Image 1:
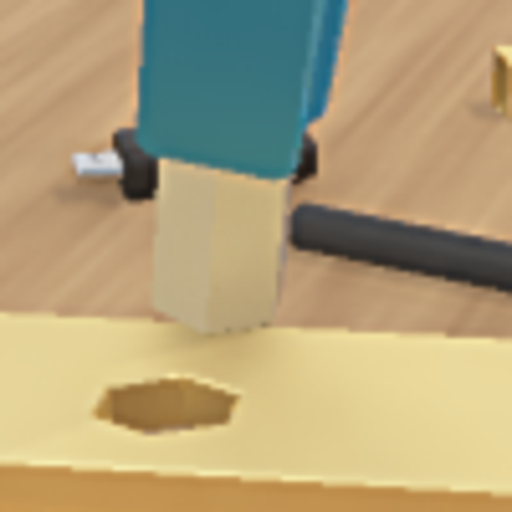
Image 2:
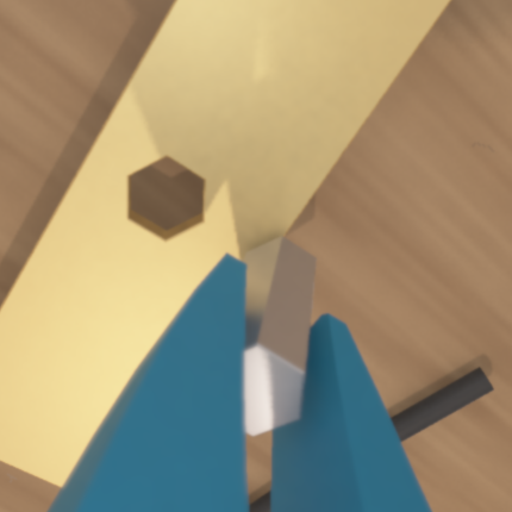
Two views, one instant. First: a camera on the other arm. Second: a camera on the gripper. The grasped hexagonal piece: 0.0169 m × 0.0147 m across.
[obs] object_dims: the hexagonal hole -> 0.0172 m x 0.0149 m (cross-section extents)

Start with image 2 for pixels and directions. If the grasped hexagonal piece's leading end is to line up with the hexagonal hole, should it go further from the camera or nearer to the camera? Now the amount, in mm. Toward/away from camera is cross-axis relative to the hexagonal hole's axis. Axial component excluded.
18.1 mm nearer

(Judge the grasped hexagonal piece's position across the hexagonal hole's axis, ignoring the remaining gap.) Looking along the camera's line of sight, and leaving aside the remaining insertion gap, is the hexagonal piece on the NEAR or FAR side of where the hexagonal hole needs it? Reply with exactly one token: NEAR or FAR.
FAR

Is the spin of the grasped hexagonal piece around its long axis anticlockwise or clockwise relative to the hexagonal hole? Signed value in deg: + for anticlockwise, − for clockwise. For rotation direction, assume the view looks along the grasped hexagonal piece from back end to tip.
2

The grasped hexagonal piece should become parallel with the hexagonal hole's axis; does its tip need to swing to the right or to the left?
left

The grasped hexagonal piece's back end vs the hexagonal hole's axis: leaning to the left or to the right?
left

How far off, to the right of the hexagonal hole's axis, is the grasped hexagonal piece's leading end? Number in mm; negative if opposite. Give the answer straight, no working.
21.3

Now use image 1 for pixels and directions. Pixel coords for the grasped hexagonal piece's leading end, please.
(217, 300)

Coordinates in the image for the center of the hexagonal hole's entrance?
(167, 403)

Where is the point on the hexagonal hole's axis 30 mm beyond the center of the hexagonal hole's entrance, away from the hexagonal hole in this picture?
(158, 141)

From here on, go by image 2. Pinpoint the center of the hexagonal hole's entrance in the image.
(166, 199)

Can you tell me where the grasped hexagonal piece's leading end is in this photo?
(280, 273)

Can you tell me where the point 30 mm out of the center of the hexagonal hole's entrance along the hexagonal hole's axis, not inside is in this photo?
(160, 252)

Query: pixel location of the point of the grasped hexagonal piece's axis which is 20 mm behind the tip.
(271, 314)

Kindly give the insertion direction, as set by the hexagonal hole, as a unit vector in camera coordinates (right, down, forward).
[-0.09, -0.45, 0.89]

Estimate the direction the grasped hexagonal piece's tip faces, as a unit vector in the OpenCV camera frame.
[0.11, -0.46, 0.88]

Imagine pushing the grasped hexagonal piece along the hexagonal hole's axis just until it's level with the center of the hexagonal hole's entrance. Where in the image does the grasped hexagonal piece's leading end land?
(279, 270)

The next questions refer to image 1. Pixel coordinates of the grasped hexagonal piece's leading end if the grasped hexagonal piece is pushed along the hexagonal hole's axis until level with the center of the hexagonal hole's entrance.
(217, 313)

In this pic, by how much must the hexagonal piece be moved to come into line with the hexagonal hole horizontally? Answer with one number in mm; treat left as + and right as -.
+6.1 mm

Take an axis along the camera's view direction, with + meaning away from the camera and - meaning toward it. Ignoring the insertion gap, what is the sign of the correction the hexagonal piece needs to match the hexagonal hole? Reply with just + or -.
-

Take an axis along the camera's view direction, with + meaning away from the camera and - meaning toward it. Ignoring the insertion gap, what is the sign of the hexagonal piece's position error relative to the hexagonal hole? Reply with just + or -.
+
